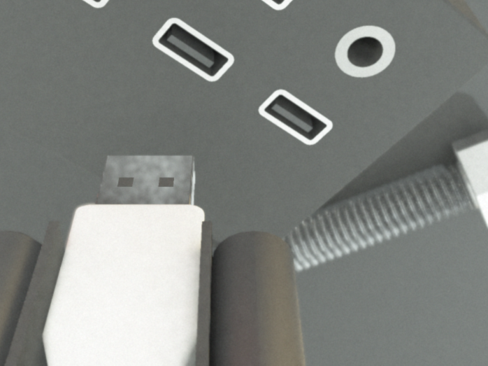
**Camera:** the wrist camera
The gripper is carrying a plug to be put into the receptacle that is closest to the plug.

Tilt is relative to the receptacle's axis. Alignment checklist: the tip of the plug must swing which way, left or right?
left
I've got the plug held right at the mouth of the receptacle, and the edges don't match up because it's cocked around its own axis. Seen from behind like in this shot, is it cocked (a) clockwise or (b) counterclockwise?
b
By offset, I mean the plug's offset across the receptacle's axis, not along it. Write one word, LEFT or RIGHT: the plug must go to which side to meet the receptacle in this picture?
RIGHT
